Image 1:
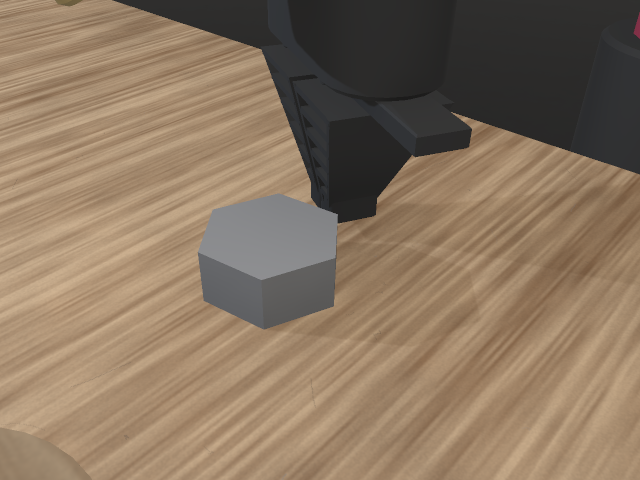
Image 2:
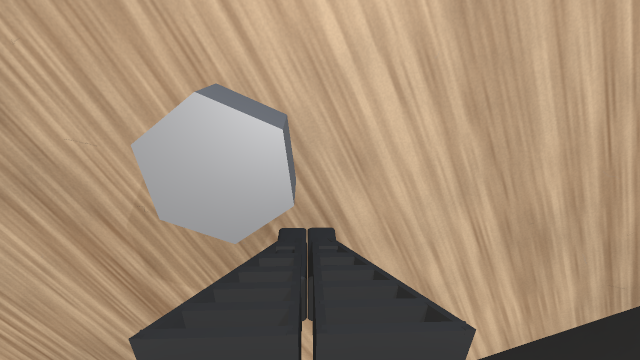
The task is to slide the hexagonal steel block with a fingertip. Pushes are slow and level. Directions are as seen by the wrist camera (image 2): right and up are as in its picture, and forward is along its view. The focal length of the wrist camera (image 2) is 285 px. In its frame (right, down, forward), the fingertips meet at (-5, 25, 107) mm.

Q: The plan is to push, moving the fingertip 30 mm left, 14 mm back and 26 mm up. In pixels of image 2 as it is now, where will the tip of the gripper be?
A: (214, 177)

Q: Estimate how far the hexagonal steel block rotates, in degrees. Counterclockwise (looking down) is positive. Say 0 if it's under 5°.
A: -41
